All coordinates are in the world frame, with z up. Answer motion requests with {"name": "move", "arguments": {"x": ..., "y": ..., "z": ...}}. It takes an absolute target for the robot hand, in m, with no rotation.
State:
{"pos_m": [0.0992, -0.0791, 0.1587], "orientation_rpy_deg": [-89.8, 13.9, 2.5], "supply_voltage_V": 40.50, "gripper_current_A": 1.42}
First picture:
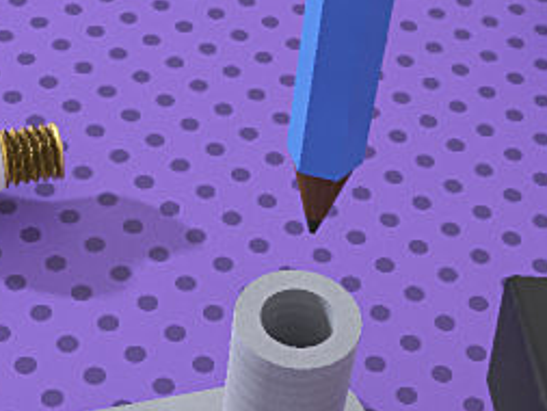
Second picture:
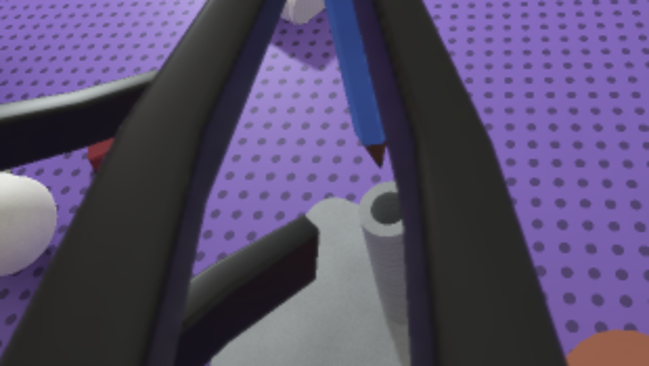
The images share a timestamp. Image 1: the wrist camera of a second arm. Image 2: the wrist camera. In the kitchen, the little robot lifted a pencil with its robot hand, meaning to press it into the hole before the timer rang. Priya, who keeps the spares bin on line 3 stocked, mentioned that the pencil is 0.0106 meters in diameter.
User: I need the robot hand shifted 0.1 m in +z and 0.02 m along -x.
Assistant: {"name": "move", "arguments": {"x": 0.0792, "y": -0.0791, "z": 0.2587}}

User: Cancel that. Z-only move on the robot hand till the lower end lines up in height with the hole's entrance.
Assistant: {"name": "move", "arguments": {"x": 0.0992, "y": -0.0791, "z": 0.1395}}
